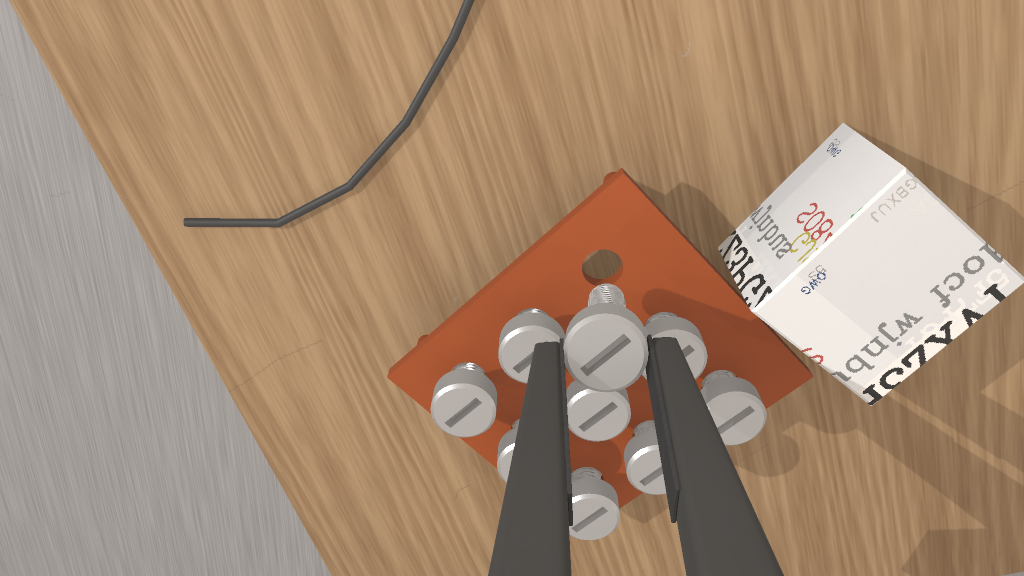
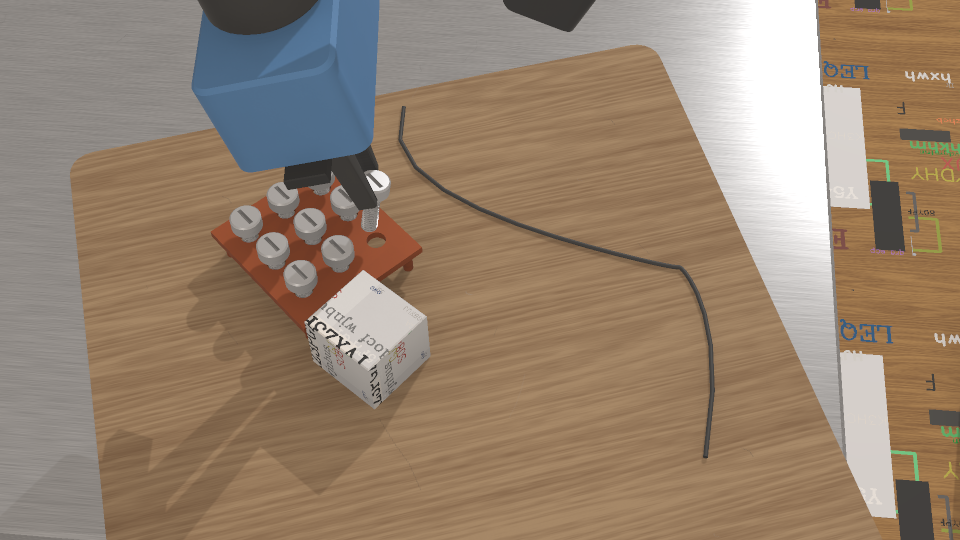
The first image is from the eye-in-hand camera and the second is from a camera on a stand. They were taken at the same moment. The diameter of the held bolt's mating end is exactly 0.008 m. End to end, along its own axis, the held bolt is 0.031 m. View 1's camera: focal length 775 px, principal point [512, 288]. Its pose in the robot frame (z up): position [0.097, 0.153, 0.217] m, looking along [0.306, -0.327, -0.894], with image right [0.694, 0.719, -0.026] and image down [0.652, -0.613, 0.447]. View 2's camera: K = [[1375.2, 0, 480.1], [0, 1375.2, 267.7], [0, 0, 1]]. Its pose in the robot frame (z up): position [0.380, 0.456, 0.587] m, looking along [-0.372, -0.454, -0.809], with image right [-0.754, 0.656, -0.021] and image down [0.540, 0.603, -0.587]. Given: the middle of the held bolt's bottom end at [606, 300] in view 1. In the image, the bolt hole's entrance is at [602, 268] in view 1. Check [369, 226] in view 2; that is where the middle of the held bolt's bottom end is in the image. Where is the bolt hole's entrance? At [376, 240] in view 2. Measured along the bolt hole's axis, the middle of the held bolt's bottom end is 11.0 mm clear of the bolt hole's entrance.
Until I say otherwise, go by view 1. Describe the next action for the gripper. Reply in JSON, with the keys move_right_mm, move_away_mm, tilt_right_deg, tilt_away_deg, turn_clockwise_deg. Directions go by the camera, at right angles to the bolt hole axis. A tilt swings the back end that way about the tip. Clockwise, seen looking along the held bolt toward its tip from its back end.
{"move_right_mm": 0.4, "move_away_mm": -2.4, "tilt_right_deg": 4, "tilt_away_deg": 10, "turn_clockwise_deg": 0}
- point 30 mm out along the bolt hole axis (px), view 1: [614, 333]
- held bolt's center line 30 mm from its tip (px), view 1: [605, 352]
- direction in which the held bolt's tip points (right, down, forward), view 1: [0.12, -0.30, 0.95]
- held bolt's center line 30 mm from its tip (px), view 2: [374, 182]
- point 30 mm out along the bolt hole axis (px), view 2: [370, 201]
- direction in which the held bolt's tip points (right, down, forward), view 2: [-0.14, 0.65, 0.75]
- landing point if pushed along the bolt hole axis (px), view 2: [371, 240]
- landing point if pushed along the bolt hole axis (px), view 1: [602, 277]
